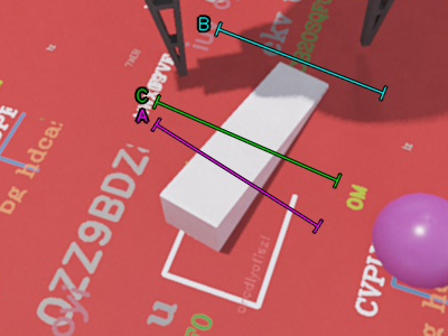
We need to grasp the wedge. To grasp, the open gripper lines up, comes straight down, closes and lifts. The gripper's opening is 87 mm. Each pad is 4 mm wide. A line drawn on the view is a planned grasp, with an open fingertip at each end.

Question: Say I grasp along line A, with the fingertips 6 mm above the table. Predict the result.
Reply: It's held firmly, and lifts cleanly.
